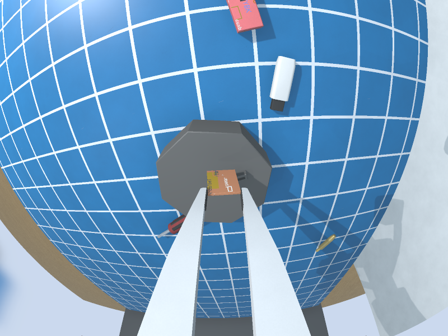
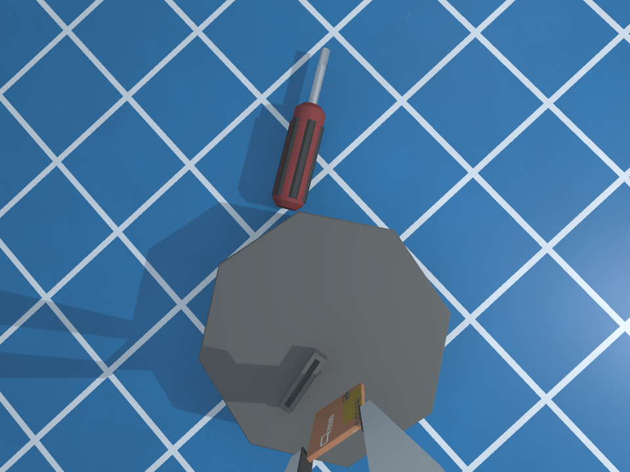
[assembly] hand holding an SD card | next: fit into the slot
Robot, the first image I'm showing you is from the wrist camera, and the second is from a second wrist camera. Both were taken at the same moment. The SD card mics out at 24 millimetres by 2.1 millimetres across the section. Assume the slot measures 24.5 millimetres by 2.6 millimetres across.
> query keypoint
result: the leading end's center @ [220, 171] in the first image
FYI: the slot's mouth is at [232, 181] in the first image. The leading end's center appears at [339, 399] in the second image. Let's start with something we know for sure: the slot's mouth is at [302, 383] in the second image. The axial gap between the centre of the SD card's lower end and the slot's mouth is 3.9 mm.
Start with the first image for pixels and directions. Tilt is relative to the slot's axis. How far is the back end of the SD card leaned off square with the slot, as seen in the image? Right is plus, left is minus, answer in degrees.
5°
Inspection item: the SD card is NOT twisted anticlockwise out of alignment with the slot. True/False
True
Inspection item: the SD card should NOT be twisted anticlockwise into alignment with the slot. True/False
False
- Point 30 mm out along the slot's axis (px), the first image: [233, 203]
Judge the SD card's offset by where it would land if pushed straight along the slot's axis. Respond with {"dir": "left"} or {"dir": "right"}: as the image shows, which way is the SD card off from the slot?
{"dir": "left"}
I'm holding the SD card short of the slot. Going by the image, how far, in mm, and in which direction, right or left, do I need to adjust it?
9.9 mm, right
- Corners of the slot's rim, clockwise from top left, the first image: [219, 183], [244, 176], [245, 178], [220, 185]
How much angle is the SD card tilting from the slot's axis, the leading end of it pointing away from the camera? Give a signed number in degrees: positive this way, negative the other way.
2
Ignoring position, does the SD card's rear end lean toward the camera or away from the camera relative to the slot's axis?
Toward
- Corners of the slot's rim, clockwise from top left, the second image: [315, 358], [320, 361], [288, 408], [284, 404]
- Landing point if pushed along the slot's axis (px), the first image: [220, 168]
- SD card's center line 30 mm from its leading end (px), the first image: [224, 192]
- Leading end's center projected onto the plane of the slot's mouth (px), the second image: [339, 396]
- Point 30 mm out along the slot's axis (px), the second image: [294, 410]
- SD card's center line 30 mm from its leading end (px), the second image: [335, 438]
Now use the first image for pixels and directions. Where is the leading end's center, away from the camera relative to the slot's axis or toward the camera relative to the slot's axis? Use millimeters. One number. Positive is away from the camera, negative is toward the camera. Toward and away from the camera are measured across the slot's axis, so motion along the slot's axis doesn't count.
-14.1
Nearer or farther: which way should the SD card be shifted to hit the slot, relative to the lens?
Farther
